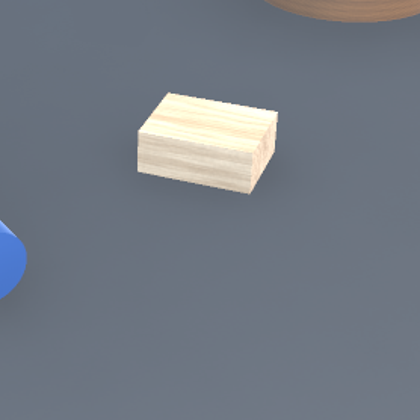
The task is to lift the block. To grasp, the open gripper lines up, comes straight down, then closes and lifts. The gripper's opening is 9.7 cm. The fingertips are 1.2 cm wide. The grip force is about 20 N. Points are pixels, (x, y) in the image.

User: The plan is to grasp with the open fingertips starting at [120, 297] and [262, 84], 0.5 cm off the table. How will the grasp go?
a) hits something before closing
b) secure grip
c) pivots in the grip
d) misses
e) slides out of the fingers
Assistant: b
